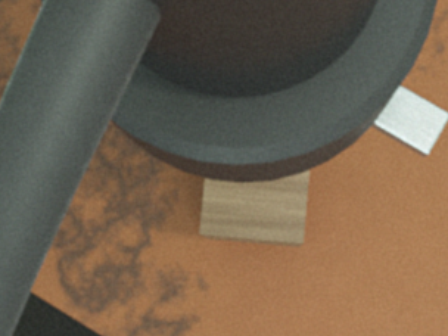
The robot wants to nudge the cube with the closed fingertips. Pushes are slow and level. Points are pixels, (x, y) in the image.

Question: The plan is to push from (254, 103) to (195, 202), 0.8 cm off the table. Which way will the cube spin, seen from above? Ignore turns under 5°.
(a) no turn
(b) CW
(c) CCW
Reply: c
